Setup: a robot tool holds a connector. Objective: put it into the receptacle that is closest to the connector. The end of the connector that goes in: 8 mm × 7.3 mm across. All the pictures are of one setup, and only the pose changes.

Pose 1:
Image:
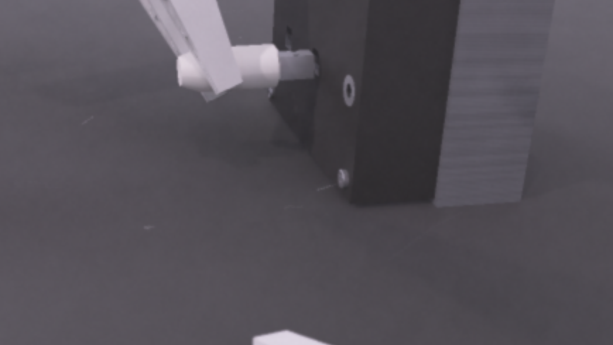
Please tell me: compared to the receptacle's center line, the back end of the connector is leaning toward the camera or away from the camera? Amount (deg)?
away, 1°

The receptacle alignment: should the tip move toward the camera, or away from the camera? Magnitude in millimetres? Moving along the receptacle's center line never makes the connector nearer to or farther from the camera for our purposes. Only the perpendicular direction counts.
away, 3.5 mm

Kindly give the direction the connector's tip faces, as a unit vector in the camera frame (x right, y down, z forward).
[0.97, -0.07, 0.22]

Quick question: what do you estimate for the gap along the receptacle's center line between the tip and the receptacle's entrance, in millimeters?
2.2 mm

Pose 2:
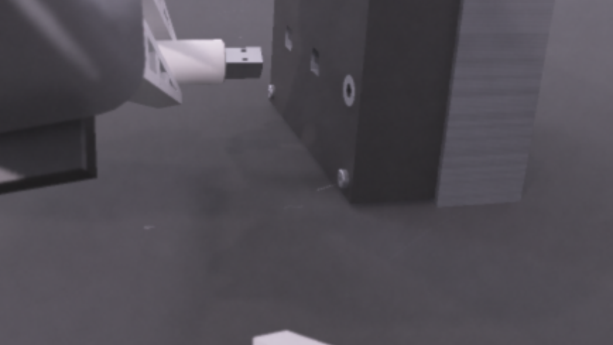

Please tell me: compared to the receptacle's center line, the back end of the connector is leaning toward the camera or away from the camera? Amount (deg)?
away, 2°

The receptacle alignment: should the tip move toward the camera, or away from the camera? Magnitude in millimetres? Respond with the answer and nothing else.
away, 0.2 mm

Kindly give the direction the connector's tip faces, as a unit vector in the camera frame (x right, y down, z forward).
[0.98, -0.02, 0.20]

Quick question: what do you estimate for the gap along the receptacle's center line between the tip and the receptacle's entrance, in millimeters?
18.3 mm

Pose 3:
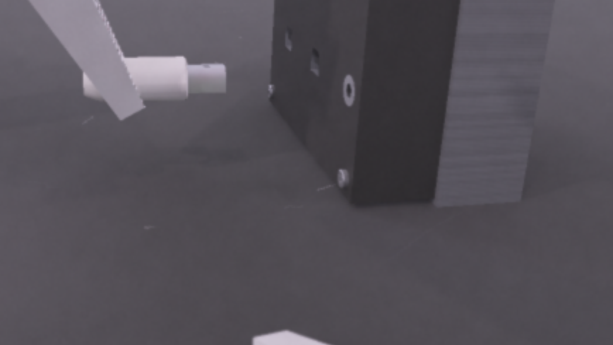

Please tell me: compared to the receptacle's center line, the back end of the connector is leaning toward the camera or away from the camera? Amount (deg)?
away, 3°

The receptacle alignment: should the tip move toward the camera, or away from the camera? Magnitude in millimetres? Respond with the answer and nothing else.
away, 4.8 mm

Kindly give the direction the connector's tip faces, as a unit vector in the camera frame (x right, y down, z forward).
[0.98, -0.03, 0.19]

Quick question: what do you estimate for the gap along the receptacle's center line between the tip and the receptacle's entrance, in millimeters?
30.8 mm

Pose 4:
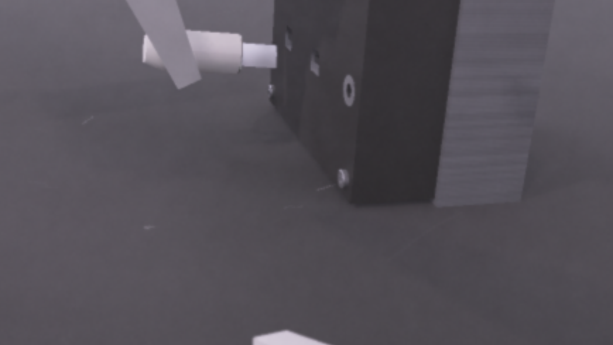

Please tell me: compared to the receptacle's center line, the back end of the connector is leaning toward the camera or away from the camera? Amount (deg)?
0°

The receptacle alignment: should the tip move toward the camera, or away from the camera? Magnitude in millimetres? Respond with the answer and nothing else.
toward, 7.2 mm

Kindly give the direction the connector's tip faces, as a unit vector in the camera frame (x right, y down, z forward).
[0.97, 0.05, 0.24]

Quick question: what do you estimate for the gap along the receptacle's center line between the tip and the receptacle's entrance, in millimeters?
11.9 mm

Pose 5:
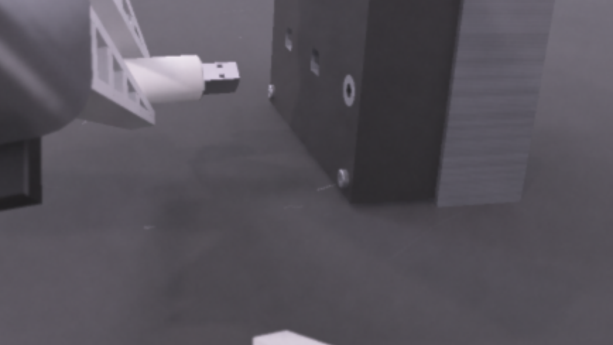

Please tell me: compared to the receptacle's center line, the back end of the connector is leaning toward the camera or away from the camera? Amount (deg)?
toward, 6°

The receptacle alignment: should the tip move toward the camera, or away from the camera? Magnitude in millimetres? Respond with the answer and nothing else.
away, 2.1 mm

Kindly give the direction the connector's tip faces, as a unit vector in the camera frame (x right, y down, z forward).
[0.94, -0.07, 0.33]

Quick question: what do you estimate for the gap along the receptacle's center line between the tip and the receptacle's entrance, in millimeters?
26.8 mm

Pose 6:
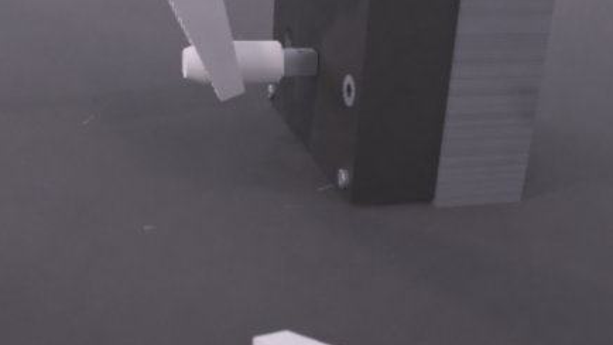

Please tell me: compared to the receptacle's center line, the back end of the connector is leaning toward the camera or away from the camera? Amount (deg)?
0°

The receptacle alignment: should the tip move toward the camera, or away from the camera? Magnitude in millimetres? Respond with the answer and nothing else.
0.0 mm

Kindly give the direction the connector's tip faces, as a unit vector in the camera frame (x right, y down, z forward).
[0.97, -0.03, 0.23]

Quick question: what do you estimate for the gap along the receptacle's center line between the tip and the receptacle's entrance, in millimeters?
0.1 mm
